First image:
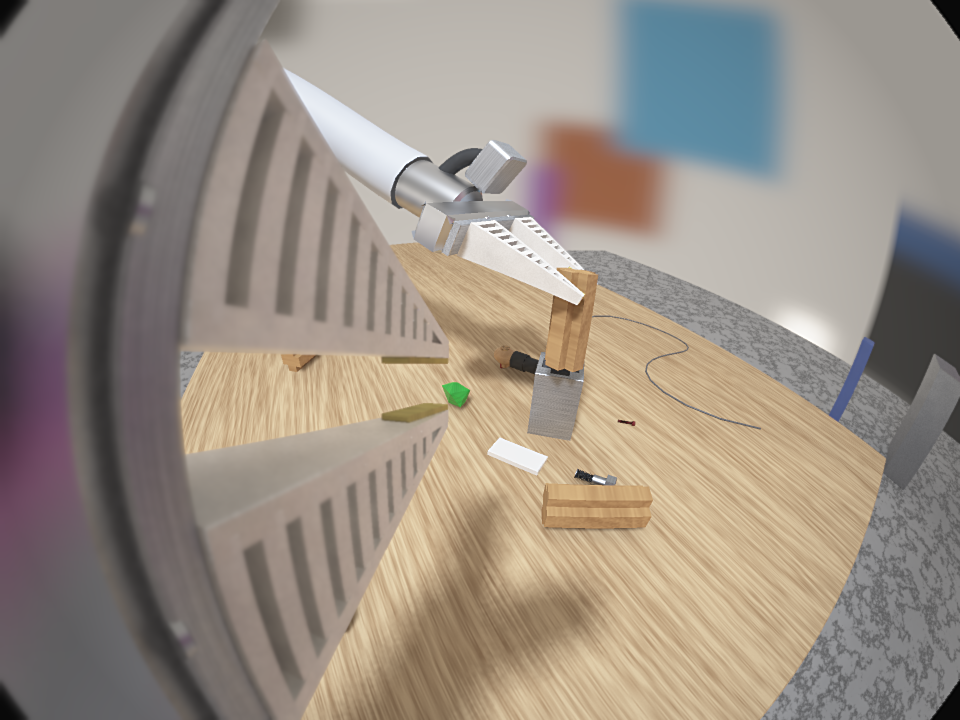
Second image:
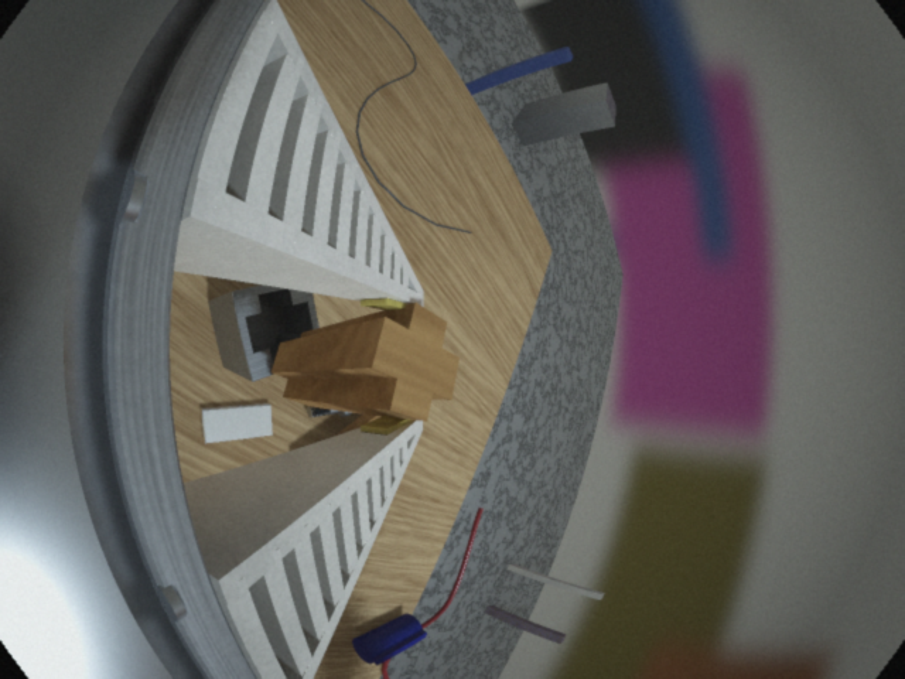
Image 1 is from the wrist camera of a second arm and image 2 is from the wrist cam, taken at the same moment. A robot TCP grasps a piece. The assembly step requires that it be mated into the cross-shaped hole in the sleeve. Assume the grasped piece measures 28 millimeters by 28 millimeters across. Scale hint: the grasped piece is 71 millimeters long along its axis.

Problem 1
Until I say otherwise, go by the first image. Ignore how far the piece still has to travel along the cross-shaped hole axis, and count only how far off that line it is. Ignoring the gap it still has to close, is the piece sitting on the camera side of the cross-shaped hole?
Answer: Yes

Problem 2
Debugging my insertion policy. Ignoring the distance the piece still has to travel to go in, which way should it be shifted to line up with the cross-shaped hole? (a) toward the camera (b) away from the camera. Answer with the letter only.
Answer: b

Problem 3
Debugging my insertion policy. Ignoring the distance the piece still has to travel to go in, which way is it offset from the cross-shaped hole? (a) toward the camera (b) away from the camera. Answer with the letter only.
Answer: a

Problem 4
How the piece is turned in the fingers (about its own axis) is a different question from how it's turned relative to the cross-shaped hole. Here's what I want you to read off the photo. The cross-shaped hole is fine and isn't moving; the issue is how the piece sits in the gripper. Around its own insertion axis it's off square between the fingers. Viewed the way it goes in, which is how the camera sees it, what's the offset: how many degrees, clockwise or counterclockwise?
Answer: 21 degrees clockwise

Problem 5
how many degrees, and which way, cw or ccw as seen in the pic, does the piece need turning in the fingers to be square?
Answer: 21° ccw

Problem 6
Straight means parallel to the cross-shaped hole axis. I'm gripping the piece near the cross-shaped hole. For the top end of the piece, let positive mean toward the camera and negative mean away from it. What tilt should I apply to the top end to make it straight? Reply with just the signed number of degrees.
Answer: 8

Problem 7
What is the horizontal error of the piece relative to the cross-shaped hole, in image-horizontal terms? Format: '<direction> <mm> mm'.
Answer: right 1.6 mm
